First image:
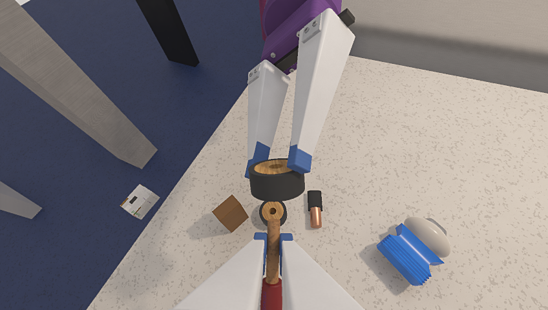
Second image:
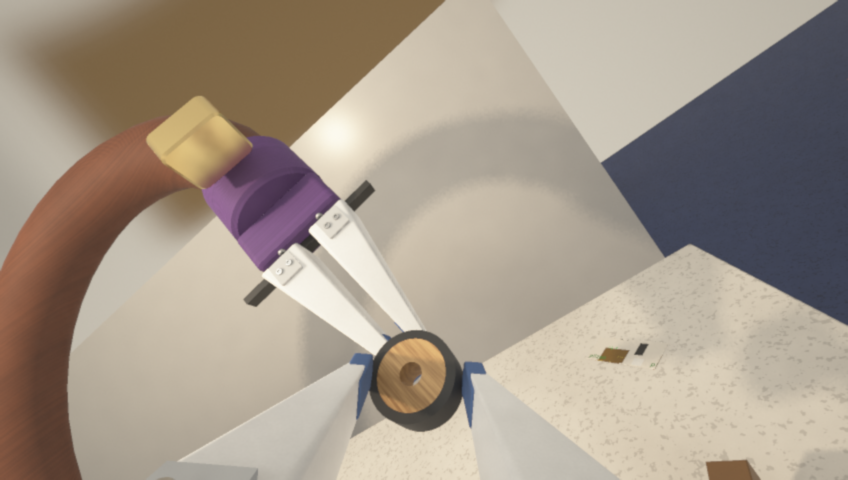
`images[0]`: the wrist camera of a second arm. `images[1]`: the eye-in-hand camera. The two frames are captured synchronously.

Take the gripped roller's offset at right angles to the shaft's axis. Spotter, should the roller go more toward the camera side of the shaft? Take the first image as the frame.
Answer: Yes

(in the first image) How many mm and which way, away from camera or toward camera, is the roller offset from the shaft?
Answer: 10.7 mm away from the camera.

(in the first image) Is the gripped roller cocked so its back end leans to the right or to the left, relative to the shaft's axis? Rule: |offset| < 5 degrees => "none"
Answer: left

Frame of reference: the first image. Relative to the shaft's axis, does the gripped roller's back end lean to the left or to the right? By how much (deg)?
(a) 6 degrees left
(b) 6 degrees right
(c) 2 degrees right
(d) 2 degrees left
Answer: a

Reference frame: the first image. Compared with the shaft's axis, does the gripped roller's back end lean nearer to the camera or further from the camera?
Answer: nearer

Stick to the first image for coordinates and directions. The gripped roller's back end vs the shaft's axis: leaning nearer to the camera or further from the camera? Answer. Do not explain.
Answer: nearer
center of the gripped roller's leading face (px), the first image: [277, 189]
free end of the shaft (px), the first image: [273, 220]
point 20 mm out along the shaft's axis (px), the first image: [274, 191]
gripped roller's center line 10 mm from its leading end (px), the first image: [276, 177]
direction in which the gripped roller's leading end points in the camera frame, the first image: [0.08, 0.96, 0.27]
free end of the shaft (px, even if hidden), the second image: [419, 364]
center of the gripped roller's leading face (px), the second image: [423, 385]
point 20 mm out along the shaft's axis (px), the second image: [411, 364]
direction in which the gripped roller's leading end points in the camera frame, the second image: [0.30, 0.57, 0.76]
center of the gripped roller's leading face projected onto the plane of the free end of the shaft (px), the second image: [430, 383]
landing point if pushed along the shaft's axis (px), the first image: [277, 216]
